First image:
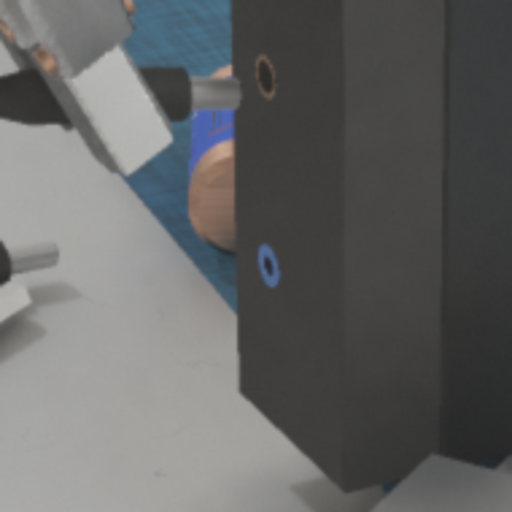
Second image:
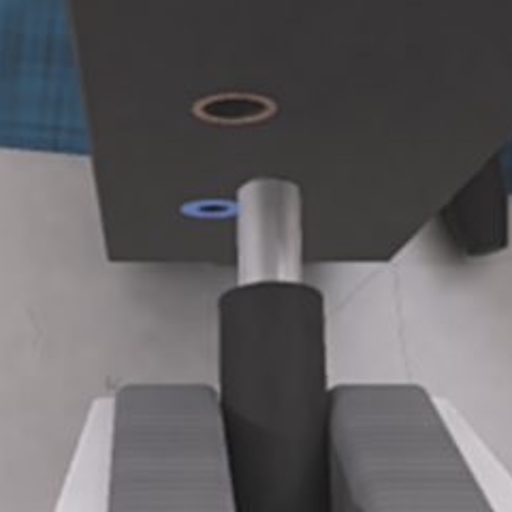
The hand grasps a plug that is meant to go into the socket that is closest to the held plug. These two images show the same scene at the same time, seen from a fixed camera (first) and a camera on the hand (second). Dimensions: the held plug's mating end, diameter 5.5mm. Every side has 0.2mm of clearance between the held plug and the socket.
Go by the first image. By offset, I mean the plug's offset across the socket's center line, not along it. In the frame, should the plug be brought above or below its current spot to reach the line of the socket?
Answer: Above
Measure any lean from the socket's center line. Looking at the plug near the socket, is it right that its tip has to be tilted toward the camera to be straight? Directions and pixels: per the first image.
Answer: Yes
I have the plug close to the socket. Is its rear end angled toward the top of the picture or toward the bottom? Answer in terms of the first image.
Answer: Top
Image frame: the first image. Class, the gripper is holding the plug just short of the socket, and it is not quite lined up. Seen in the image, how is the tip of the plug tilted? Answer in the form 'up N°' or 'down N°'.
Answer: down 9.9°
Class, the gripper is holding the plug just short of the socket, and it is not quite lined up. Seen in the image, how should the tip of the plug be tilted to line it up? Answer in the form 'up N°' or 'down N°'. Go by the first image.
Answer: up 9.9°
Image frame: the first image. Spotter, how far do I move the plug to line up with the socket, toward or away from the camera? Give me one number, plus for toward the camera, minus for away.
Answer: -2.6 mm
